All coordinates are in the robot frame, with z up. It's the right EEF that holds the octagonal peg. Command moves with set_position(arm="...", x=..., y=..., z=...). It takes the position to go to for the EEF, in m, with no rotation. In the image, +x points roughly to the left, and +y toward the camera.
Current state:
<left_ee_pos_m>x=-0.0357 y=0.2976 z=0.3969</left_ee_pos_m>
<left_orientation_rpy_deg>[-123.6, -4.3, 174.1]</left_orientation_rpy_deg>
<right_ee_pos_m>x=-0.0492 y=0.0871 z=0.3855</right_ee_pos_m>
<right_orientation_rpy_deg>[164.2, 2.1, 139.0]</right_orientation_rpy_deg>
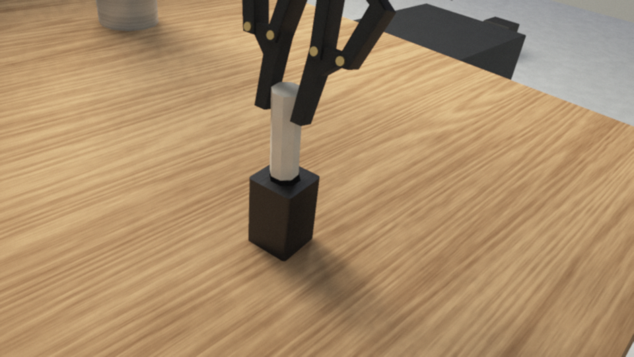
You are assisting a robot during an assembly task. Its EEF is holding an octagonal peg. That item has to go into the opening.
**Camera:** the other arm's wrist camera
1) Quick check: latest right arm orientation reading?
[164.2, 2.1, 139.0]

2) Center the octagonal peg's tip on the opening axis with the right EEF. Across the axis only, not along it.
set_position(arm="right", x=-0.0500, y=0.0871, z=0.3855)
